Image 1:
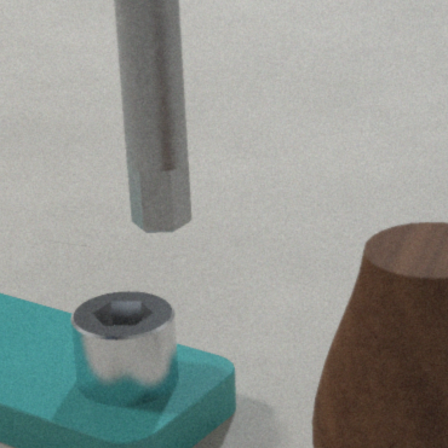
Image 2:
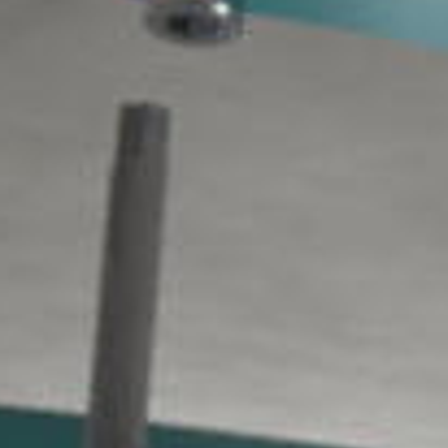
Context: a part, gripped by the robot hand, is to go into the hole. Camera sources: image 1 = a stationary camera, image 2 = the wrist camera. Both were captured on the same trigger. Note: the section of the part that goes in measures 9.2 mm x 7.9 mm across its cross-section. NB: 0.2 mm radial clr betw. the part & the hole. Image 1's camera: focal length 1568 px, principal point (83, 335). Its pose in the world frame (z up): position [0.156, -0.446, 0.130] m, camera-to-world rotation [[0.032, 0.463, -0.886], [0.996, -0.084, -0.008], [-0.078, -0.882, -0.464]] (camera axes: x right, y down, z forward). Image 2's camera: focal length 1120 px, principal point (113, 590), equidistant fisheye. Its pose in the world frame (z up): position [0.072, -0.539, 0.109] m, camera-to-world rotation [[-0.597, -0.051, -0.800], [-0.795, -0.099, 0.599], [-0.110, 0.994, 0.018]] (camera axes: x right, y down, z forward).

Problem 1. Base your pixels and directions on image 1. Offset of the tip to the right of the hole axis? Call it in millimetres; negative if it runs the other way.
6.9

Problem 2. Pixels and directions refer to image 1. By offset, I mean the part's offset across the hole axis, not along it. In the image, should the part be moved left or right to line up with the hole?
Left

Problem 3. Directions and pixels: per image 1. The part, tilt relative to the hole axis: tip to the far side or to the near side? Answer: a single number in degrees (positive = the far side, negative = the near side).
-2

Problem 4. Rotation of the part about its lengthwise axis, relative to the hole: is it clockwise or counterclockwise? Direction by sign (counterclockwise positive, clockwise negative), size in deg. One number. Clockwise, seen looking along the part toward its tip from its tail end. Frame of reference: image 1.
0

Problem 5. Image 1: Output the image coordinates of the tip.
(161, 223)

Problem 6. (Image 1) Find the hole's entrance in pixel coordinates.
(122, 313)

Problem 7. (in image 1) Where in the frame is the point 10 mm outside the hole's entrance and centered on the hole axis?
(118, 255)

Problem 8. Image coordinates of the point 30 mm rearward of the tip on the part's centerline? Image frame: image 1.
(148, 29)

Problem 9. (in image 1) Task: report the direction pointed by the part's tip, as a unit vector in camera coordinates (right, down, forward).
[0.09, 0.89, 0.44]

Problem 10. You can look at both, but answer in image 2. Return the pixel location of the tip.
(145, 111)

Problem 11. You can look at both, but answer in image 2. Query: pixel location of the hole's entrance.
(192, 26)

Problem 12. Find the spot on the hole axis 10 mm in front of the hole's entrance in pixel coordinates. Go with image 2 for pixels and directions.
(186, 79)

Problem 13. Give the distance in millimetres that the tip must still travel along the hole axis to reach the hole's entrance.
15.0 mm

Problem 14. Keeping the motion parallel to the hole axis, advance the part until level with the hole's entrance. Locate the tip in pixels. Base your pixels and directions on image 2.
(154, 31)

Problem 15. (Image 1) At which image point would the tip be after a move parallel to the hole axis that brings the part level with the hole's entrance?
(167, 311)

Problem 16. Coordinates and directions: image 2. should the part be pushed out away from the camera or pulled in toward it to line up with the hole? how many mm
pulled in toward the camera, 3.5 mm

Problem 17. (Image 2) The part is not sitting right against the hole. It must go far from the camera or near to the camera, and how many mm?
Near to the camera, by 3.5 mm.
